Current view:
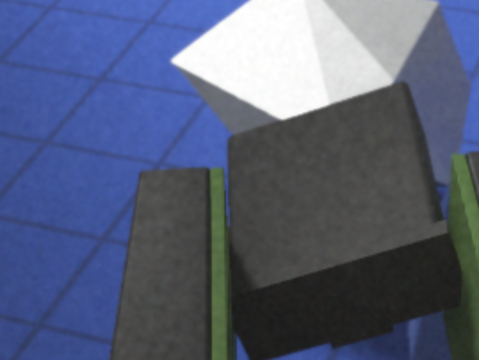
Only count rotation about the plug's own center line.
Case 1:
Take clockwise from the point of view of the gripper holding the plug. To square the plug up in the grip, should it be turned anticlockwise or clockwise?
clockwise
